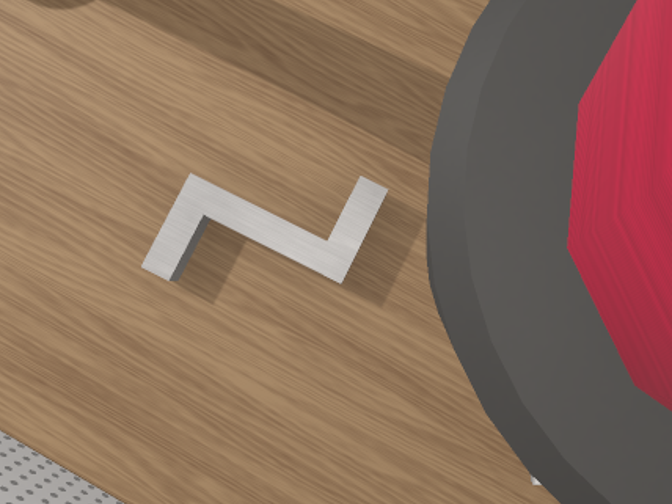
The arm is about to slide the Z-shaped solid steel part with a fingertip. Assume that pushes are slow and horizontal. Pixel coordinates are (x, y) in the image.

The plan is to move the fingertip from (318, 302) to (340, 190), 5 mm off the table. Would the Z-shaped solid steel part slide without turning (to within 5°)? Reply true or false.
false
